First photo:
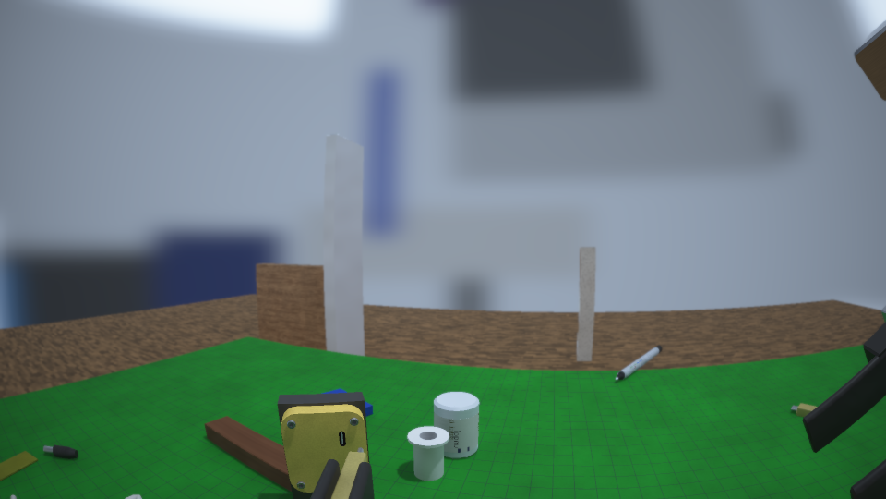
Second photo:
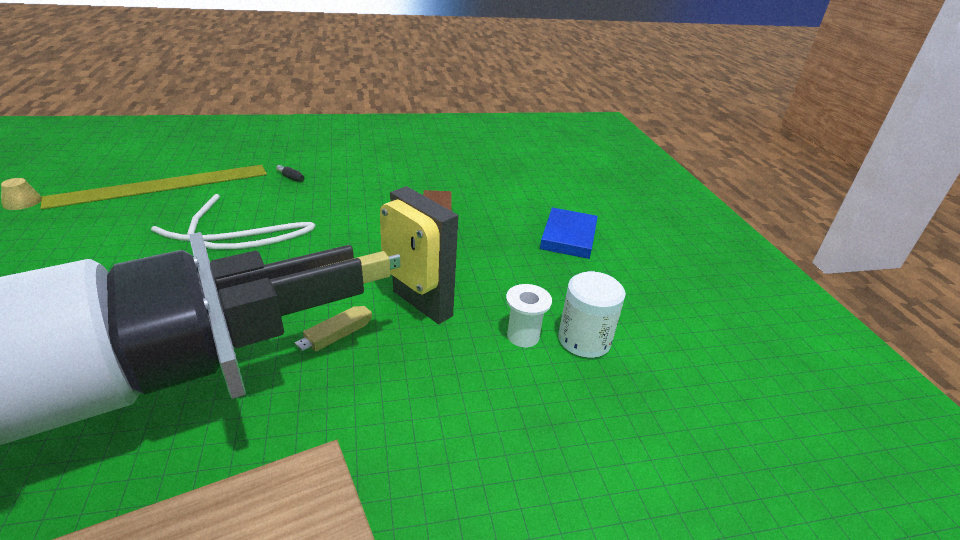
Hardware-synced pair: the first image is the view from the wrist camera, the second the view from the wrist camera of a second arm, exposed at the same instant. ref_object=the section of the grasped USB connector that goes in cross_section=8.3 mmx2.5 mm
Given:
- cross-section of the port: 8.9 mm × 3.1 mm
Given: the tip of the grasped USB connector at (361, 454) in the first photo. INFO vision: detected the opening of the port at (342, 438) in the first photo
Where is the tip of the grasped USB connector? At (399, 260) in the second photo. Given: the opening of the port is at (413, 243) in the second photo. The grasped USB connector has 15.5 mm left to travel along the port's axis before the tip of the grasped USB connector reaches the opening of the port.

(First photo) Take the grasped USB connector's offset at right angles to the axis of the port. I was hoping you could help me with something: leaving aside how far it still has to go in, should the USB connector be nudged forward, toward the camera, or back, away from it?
forward
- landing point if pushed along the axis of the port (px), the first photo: (357, 439)
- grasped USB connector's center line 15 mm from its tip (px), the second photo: (373, 267)
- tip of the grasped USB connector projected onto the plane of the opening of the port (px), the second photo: (421, 250)
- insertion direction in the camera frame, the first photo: [-0.31, 0.02, 0.95]
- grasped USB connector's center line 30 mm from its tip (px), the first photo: (348, 493)
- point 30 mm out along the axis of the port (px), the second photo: (369, 263)
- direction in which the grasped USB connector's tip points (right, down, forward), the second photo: [0.87, -0.25, 0.42]
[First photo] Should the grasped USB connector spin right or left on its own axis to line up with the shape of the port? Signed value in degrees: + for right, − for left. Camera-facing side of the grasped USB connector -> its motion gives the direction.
0
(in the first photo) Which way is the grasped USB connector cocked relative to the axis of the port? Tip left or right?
right
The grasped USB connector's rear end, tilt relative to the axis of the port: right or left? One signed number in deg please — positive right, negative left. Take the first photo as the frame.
-17
